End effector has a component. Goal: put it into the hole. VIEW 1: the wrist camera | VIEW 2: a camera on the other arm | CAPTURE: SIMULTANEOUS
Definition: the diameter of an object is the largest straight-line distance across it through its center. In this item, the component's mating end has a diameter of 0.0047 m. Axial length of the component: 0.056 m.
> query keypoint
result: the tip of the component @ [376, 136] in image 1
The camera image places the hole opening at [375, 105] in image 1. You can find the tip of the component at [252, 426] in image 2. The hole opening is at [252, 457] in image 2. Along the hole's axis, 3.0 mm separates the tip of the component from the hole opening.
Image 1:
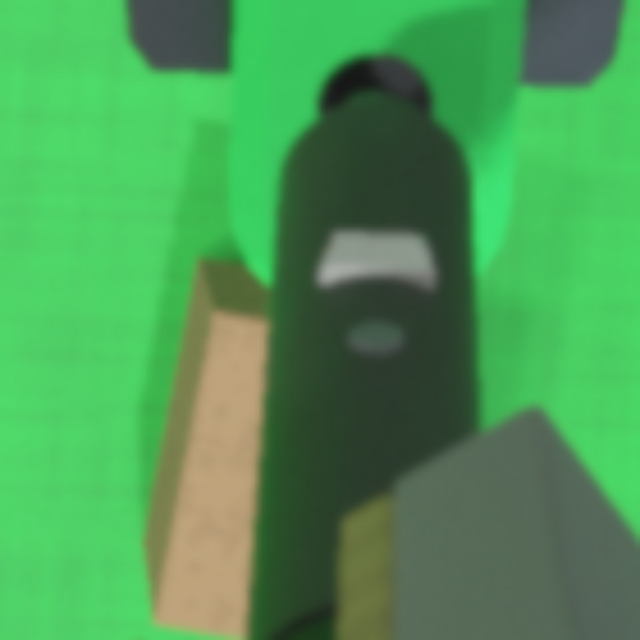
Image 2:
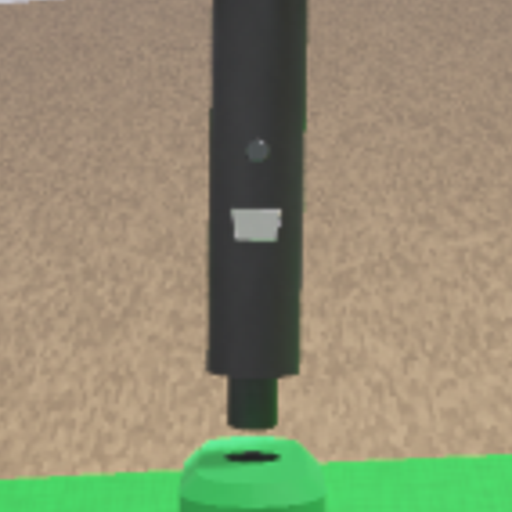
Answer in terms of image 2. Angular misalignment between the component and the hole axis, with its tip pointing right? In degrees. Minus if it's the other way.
-1
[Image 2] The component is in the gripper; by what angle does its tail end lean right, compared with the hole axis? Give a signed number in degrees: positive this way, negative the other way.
1
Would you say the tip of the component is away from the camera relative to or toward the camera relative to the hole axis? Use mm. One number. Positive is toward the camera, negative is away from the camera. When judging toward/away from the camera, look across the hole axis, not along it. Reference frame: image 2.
-0.1
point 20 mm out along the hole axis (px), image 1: [379, 325]
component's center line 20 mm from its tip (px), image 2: [256, 213]
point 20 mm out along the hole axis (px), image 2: [252, 245]
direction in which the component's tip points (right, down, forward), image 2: [-0.02, 0.96, 0.27]
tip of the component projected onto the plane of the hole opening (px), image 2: [252, 456]
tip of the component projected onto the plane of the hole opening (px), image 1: [376, 106]
